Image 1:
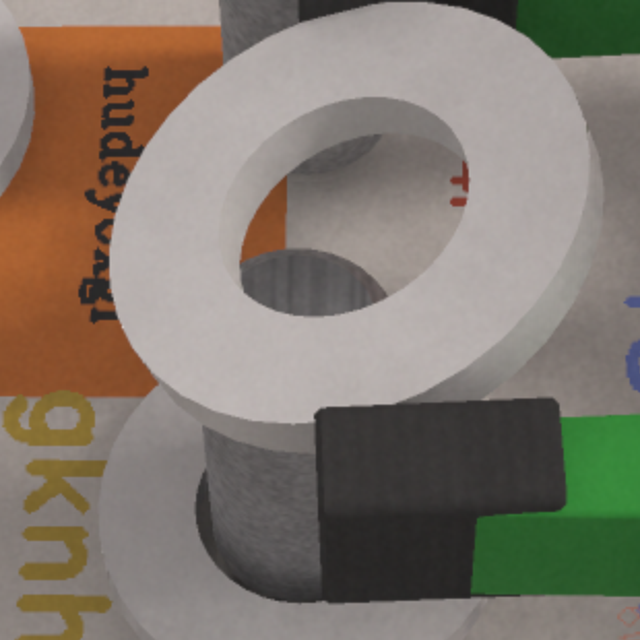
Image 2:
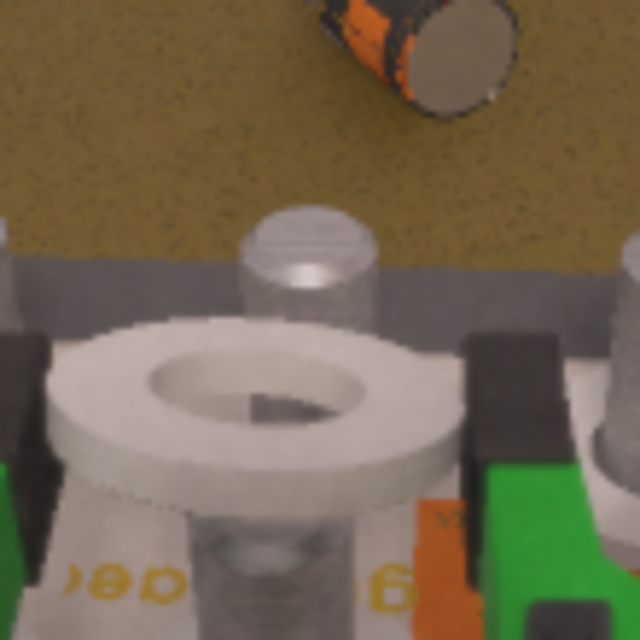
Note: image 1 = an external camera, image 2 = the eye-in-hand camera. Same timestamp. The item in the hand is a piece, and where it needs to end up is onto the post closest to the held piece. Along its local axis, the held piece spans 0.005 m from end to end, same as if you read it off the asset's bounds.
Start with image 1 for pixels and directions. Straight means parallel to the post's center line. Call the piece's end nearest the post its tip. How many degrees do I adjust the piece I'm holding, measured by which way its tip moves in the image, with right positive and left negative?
-19°
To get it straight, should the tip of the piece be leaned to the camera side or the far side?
Lean it 4° to the far side.
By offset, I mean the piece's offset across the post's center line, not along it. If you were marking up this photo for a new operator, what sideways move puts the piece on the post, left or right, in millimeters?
Left, 5.7 mm
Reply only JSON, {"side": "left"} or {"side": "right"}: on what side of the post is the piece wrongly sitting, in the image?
{"side": "right"}
